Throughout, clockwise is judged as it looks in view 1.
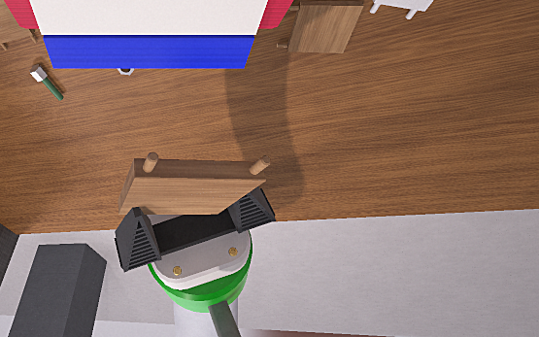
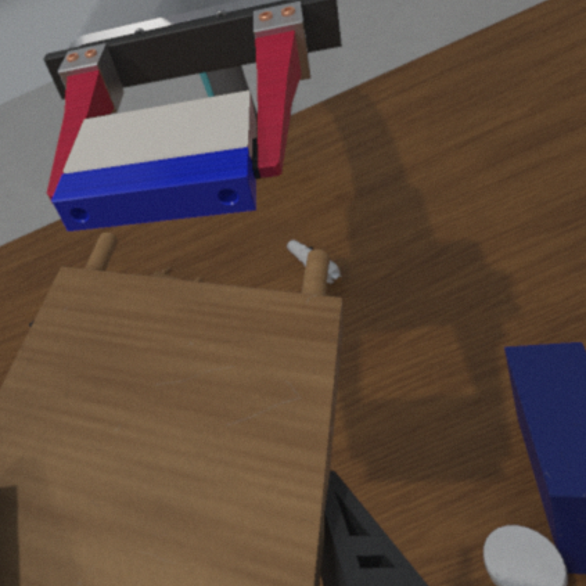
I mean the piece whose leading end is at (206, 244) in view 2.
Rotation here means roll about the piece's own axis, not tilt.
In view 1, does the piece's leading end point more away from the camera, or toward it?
toward

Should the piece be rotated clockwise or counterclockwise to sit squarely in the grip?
counterclockwise
